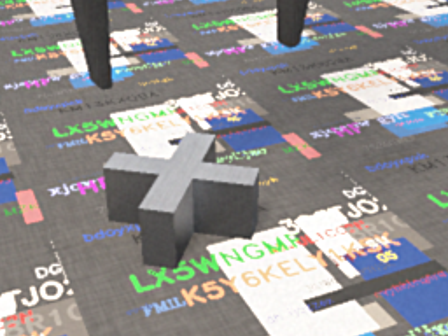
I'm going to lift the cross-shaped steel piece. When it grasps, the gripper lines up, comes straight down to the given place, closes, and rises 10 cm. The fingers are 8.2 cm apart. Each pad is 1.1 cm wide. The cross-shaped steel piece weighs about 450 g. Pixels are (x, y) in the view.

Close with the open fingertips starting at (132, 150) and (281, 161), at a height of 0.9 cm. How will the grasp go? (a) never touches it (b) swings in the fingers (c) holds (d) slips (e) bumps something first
a
